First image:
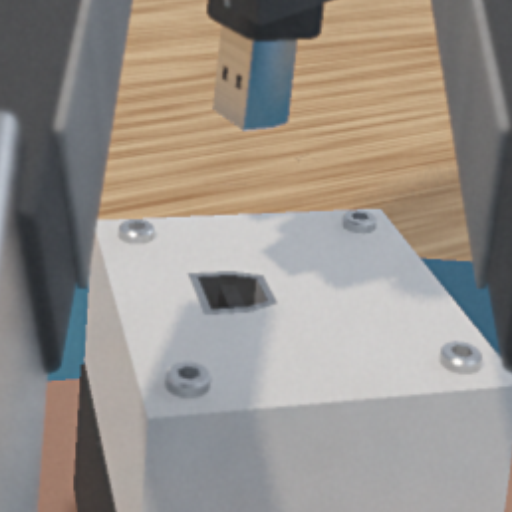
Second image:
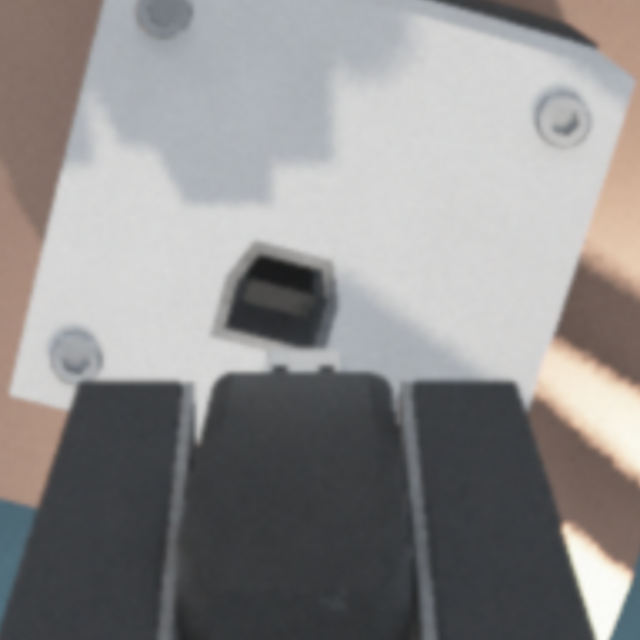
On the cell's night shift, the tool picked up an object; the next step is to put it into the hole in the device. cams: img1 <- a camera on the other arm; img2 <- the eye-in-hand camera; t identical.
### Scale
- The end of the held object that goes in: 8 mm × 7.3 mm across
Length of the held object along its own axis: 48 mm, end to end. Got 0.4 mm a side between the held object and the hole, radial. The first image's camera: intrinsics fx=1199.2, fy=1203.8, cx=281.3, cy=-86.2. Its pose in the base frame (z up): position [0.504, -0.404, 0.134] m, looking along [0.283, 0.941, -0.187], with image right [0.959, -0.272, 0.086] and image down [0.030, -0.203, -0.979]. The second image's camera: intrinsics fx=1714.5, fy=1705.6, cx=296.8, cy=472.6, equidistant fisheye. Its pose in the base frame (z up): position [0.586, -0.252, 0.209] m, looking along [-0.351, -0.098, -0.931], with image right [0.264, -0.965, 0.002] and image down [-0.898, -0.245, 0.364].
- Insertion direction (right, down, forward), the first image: [-0.09, 0.98, 0.19]
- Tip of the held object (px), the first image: (252, 119)
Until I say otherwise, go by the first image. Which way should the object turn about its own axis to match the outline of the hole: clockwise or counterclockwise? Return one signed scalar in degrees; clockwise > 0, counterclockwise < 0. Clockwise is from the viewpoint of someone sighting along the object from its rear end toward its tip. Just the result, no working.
15
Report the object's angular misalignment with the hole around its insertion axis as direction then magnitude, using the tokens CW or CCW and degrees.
CCW 15
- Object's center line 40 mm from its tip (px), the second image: (294, 589)
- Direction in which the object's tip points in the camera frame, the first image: [-0.11, 0.98, 0.15]
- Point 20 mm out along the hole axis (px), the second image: (277, 365)
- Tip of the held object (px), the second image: (304, 392)
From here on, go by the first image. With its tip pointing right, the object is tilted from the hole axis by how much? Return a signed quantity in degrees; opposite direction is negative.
-1
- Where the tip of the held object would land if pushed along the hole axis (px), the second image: (302, 307)
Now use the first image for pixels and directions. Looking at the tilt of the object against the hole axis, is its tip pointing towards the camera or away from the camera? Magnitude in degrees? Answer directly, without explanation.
Towards, 2°
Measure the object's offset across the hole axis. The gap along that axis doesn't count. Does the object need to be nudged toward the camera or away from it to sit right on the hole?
Away from it
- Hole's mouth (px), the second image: (279, 300)
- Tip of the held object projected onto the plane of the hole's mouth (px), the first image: (236, 300)
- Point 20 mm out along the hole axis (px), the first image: (245, 148)
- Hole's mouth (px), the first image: (233, 291)
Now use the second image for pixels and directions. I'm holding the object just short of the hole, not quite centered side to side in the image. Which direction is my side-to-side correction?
Leftward.
